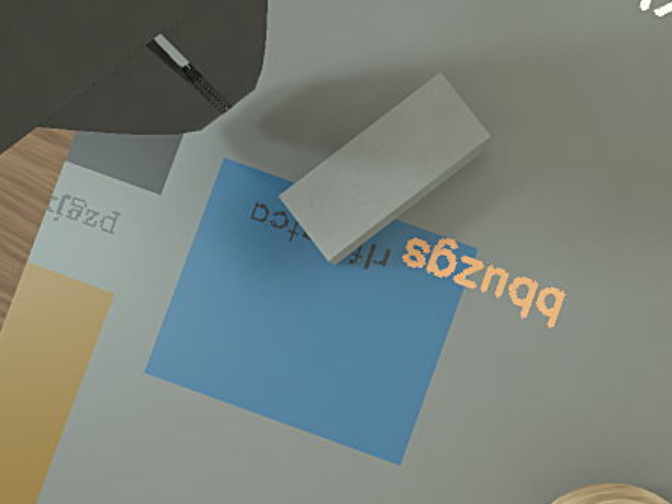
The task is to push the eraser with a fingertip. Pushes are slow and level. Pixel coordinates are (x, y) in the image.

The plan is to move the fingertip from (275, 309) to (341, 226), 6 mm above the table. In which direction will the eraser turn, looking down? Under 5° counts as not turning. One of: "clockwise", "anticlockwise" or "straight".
straight

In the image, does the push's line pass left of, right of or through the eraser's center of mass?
Through it

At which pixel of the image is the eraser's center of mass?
(386, 171)

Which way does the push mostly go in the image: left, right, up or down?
up
